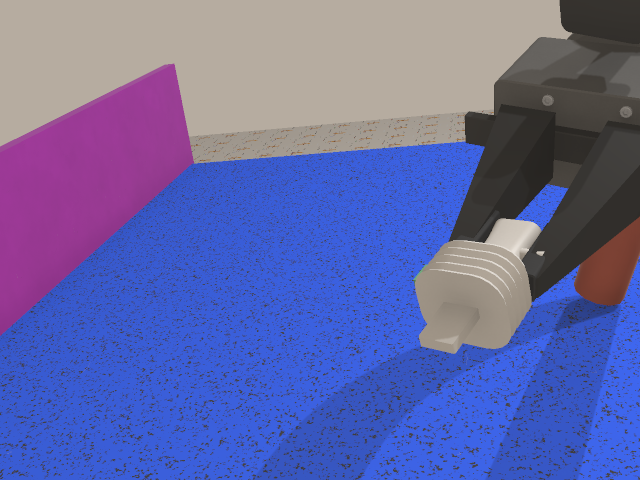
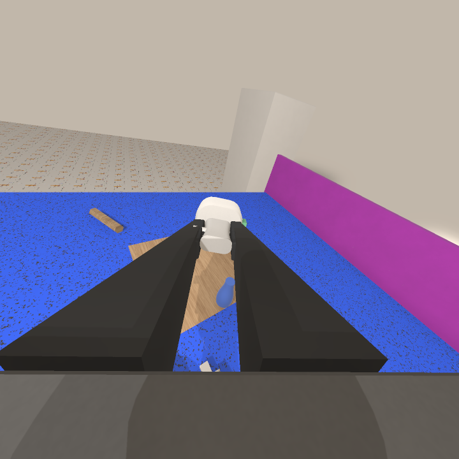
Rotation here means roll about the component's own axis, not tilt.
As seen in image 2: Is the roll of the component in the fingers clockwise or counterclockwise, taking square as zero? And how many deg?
Clockwise, 8°
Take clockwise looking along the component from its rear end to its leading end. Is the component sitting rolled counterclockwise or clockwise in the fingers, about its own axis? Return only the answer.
Clockwise
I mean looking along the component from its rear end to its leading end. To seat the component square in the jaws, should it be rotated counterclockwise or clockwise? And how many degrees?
Counterclockwise, 8°
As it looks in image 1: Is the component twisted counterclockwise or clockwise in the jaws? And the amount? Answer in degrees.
Counterclockwise, 8°
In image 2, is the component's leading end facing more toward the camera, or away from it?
Away
